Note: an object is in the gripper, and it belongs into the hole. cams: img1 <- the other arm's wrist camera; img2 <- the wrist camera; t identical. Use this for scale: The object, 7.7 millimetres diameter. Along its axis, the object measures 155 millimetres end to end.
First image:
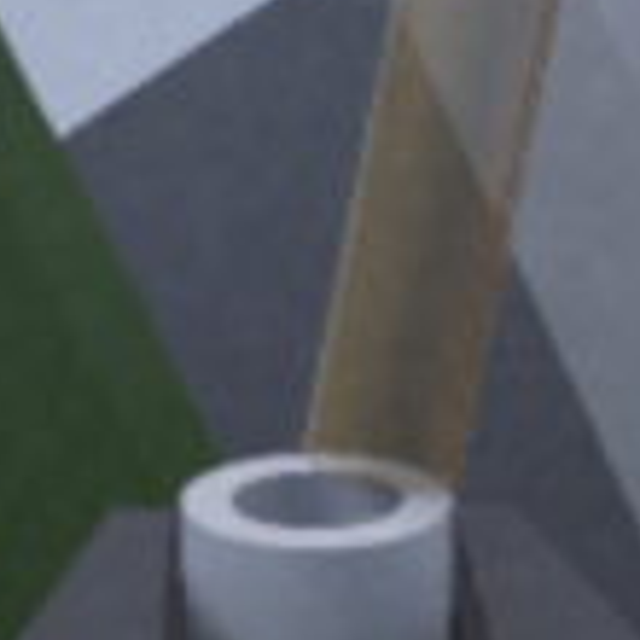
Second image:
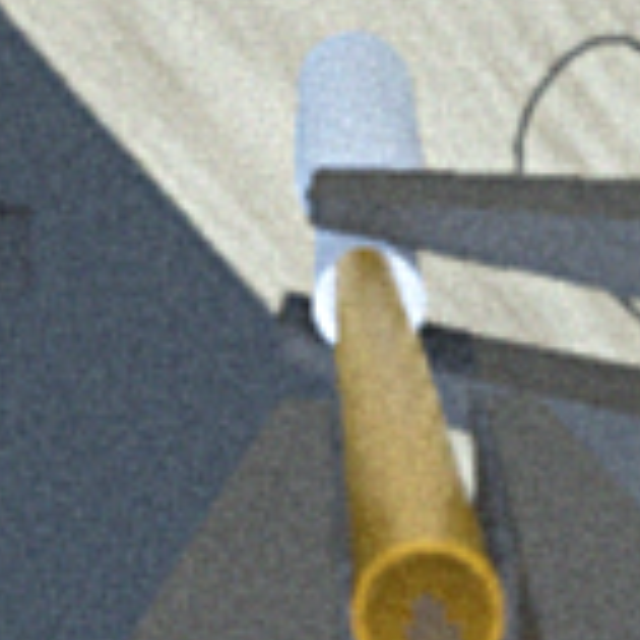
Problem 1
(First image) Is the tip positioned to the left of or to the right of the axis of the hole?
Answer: Right
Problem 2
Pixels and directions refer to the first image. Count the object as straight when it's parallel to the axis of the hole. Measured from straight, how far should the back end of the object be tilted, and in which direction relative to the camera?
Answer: 3°, toward the camera
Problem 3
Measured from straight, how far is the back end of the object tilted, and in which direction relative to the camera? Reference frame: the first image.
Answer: 3°, away from the camera
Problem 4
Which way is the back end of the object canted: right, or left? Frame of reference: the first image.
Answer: It's canted right.
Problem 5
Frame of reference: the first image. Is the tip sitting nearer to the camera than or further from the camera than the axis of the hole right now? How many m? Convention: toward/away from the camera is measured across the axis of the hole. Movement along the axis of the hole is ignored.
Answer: 0.002 m further
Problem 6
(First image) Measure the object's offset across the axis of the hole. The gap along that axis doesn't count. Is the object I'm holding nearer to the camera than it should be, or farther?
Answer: It's farther than it should be.
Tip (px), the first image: (379, 470)
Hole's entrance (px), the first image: (316, 498)
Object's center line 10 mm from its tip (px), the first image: (420, 274)
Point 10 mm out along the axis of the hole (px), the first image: (315, 300)
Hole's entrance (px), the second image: (369, 303)
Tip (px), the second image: (364, 278)
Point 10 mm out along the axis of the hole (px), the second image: (371, 330)
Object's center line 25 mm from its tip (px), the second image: (368, 303)
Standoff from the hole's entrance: 0.001 m
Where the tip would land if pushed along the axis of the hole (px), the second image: (363, 275)
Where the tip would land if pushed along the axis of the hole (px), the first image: (379, 487)
